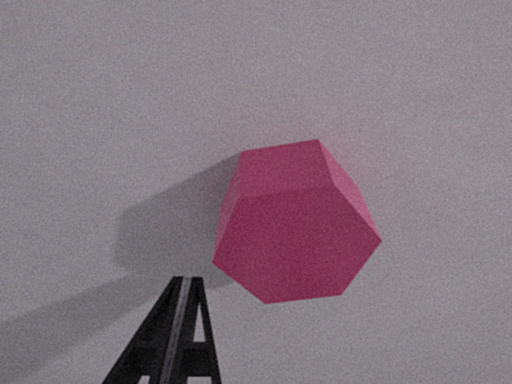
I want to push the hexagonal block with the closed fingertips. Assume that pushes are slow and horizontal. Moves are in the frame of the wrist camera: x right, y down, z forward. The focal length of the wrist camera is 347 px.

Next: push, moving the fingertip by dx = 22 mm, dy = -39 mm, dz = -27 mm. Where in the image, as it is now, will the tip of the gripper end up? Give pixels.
(247, 175)

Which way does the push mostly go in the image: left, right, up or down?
up

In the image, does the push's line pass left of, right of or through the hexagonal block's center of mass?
Left of it

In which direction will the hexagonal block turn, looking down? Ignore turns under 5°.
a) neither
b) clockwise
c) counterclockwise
b

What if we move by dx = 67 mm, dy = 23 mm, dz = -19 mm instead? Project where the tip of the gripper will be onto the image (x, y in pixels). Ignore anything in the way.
(392, 377)

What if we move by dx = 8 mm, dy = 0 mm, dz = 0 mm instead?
(210, 286)
